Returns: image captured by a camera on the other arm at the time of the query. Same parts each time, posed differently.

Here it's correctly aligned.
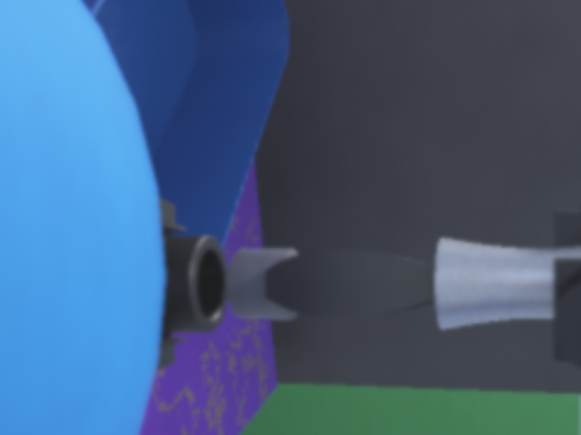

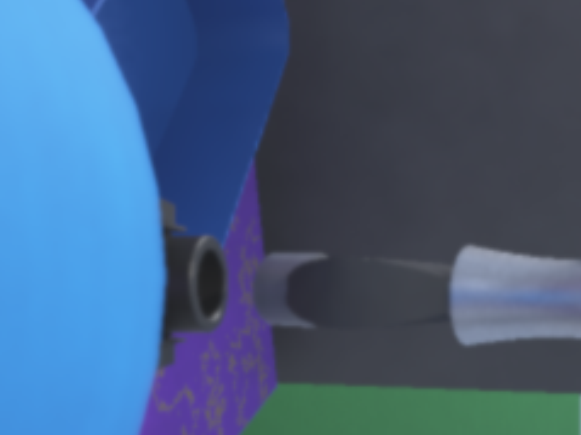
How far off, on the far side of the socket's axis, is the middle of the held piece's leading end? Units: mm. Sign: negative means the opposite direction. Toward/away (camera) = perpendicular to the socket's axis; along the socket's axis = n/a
-1
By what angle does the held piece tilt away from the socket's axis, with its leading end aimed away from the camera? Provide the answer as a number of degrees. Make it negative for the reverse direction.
14
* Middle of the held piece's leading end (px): [271, 289]
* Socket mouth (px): [211, 284]
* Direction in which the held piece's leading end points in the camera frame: [-0.85, -0.03, 0.52]

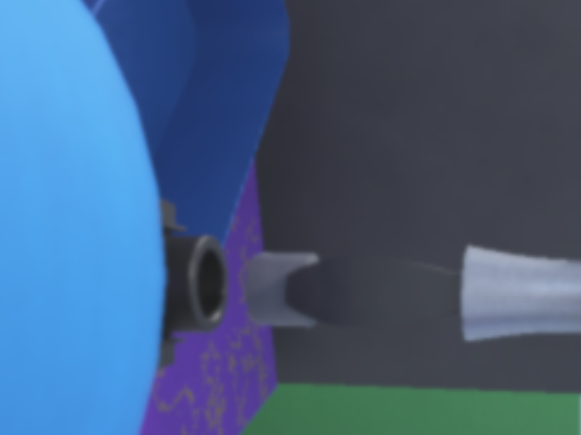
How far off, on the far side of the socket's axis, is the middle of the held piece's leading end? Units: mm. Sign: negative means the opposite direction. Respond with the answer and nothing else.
-4
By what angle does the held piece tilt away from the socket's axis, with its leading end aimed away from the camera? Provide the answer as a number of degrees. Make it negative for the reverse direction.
0
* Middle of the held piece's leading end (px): [257, 288]
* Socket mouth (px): [211, 284]
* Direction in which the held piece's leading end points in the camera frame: [-0.95, -0.02, 0.31]

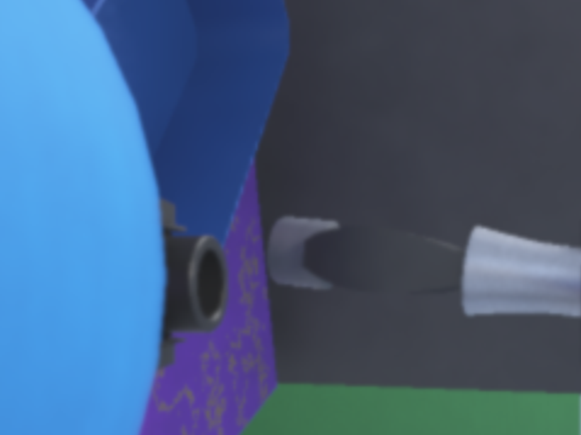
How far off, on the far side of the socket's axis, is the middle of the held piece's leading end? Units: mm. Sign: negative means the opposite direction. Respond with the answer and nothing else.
10
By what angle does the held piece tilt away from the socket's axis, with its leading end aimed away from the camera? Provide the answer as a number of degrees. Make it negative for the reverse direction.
5
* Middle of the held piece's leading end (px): [280, 250]
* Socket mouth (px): [211, 284]
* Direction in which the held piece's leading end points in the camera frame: [-0.92, -0.12, 0.38]

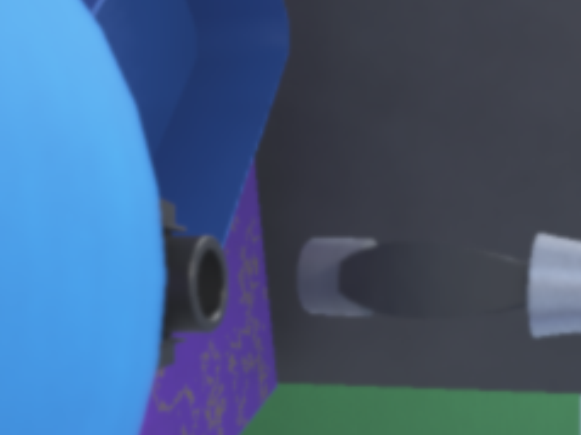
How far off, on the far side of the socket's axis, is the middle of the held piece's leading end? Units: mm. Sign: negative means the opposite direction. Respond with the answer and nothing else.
-9
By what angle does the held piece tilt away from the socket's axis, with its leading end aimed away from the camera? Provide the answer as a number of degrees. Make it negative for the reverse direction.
7
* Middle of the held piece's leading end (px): [311, 275]
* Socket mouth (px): [211, 284]
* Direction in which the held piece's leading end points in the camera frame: [-0.91, -0.05, 0.41]

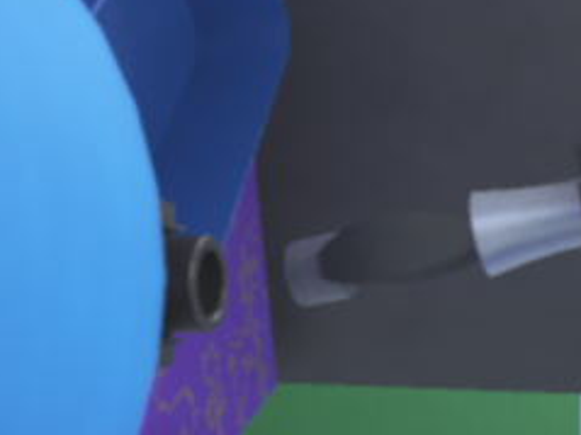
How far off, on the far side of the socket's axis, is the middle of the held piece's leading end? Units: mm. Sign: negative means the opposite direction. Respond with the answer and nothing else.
15
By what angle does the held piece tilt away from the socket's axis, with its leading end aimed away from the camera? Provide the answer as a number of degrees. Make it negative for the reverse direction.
6
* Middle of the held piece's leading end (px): [297, 275]
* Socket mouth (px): [211, 284]
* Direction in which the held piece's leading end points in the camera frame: [-0.90, 0.19, 0.39]

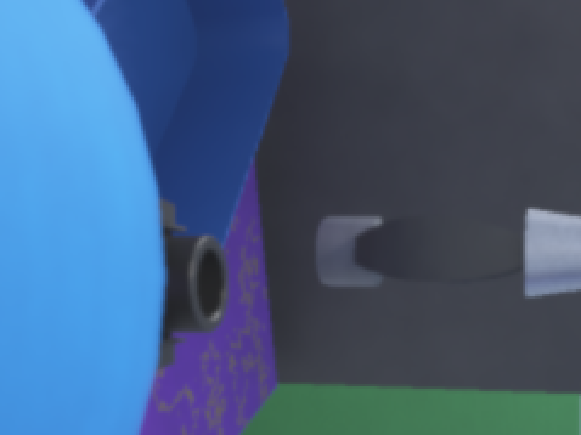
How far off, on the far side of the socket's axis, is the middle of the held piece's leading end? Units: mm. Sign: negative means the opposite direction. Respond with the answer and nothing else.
10
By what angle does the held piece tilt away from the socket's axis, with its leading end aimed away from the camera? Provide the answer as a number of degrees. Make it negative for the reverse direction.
1
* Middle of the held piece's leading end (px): [325, 251]
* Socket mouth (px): [211, 284]
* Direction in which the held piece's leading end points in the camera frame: [-0.95, -0.02, 0.32]

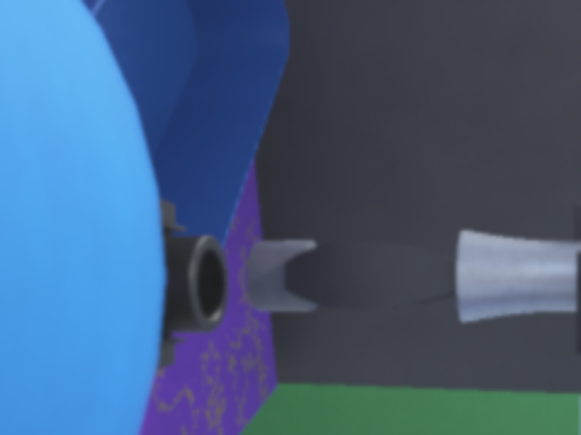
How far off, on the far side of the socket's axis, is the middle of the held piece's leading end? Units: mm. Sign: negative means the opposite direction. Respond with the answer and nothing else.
0
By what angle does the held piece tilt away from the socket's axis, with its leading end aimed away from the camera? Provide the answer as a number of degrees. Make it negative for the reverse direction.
0
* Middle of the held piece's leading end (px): [257, 276]
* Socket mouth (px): [211, 284]
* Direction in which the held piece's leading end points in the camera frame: [-0.95, 0.00, 0.30]
